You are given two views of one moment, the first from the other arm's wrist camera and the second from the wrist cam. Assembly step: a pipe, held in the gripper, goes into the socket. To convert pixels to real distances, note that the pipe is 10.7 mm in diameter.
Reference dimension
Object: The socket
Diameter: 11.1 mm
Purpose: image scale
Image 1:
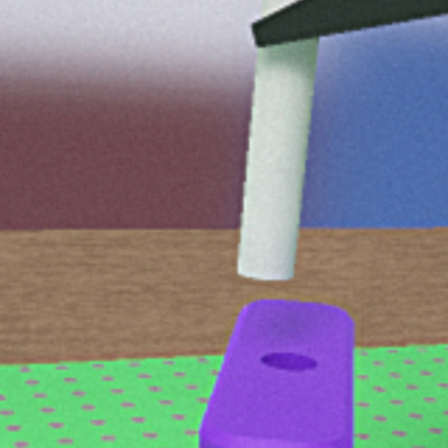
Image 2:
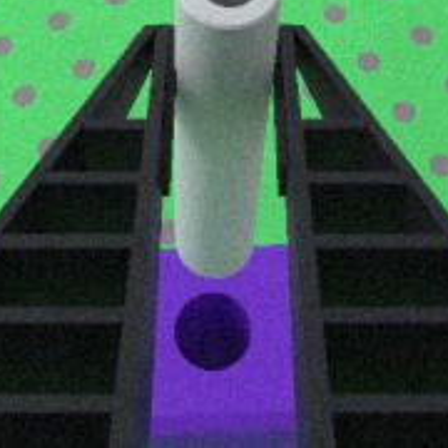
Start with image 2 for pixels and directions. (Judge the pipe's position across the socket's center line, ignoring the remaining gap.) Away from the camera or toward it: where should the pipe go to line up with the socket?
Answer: Toward it
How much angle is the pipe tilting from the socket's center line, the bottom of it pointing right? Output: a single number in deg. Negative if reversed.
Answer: -2
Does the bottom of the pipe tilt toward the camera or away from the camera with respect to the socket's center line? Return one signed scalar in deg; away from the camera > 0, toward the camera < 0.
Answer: 1
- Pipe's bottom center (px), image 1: (265, 273)
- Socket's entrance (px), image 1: (289, 361)
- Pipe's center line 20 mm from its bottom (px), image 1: (276, 167)
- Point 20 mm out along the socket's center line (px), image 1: (298, 260)
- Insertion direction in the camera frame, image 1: [-0.07, 0.93, 0.35]
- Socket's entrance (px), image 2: (212, 330)
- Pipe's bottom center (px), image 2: (215, 239)
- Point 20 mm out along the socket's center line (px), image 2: (211, 273)
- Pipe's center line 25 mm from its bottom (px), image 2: (219, 154)
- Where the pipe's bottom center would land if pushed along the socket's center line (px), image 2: (215, 288)
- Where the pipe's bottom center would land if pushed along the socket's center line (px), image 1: (258, 357)
